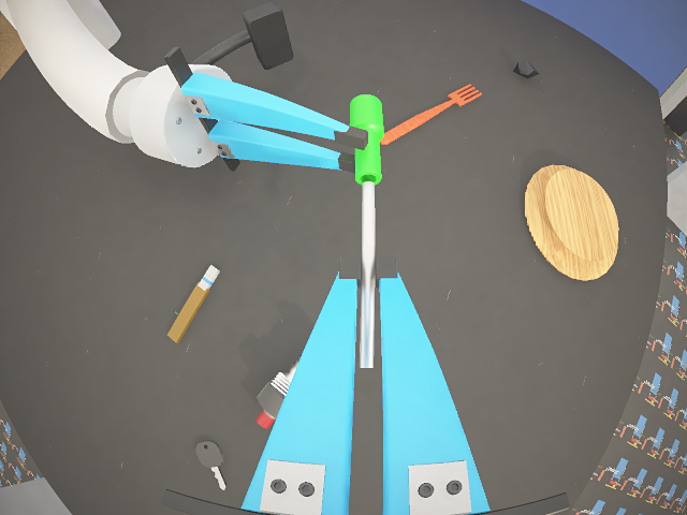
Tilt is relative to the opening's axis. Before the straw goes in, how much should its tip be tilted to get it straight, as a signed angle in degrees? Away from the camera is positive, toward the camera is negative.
+6°

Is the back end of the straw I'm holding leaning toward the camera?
No.

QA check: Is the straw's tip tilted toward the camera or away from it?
The tip is tilted 6° toward the camera.

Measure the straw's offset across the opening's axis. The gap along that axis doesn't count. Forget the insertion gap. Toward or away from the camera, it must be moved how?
Toward the camera

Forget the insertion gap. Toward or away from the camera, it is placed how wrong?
Too far away from the camera

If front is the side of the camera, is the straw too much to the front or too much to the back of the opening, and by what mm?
Too much to the back, 4.6 mm.
